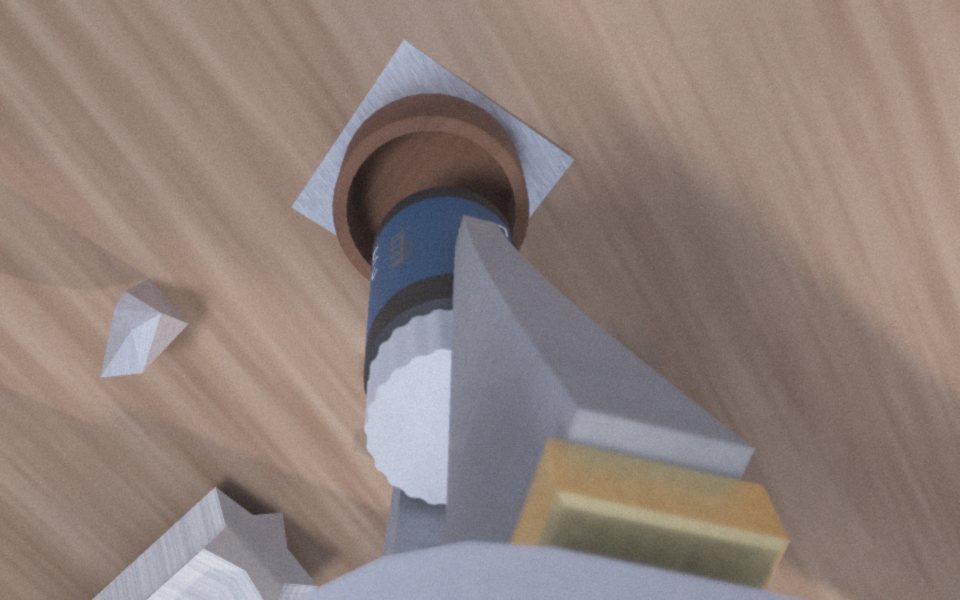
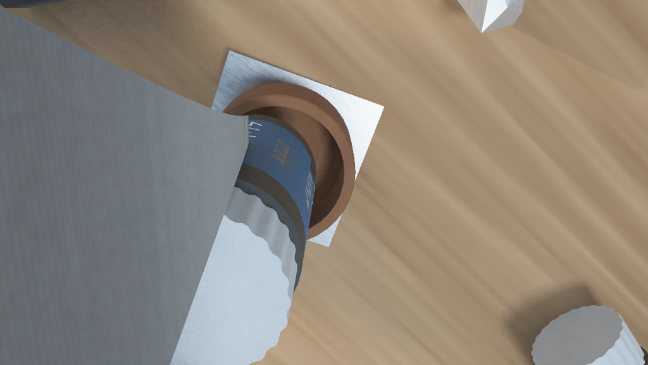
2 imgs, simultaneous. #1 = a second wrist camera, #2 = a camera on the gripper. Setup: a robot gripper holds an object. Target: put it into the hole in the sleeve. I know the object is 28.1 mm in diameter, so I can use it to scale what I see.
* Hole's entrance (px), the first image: [431, 213]
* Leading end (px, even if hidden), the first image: [443, 249]
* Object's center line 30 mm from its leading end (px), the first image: [449, 318]
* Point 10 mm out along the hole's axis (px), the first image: [430, 230]
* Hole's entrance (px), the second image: [276, 173]
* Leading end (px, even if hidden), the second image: [258, 170]
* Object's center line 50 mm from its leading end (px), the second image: [218, 255]
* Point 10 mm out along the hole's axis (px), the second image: [273, 185]
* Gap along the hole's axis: 0.0092 m
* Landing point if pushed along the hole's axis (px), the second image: [262, 159]
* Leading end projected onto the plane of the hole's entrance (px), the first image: [443, 233]
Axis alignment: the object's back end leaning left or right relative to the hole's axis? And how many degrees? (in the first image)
Right, 1.9°
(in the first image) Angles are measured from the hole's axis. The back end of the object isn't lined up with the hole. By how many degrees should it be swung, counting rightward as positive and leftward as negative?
-1.9°
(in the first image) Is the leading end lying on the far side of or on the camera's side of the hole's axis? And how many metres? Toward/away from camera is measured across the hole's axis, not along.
Far side, 0.0043 m
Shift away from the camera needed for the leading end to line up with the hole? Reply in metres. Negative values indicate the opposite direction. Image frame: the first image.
-0.0043
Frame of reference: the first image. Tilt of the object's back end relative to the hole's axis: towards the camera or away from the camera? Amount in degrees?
Away, 0.9°
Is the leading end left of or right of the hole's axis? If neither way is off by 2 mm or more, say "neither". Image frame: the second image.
Left
